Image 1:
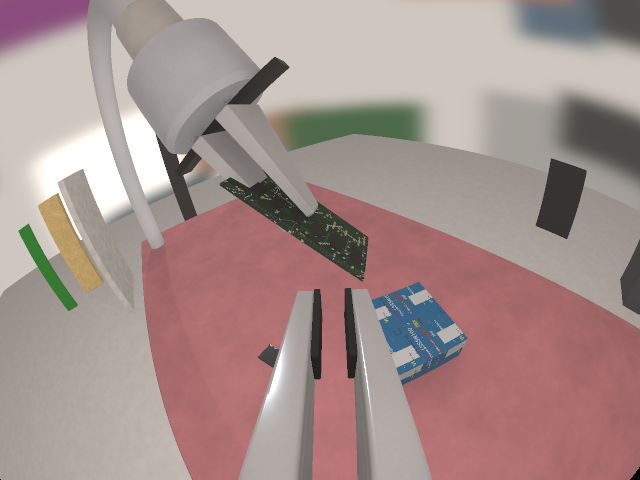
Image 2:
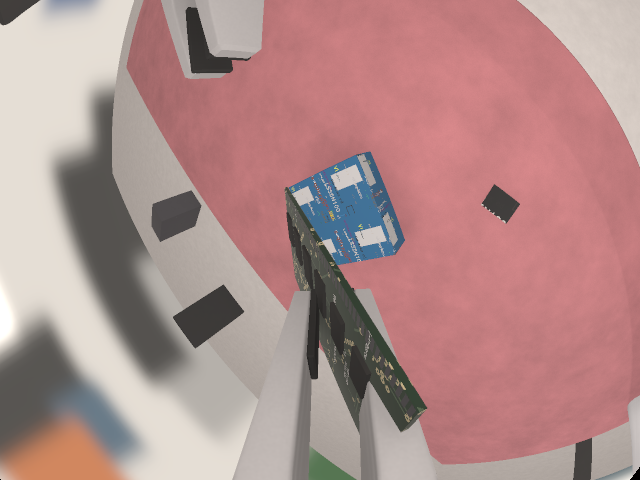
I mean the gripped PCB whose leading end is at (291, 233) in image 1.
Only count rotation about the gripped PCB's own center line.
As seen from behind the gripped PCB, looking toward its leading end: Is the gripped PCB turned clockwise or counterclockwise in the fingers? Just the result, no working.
Clockwise
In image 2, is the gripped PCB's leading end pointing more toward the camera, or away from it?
Toward
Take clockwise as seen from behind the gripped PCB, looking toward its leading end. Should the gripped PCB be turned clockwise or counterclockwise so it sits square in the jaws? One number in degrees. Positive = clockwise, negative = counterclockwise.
-19
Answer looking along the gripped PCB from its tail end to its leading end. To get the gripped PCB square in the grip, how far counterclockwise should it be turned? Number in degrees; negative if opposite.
19
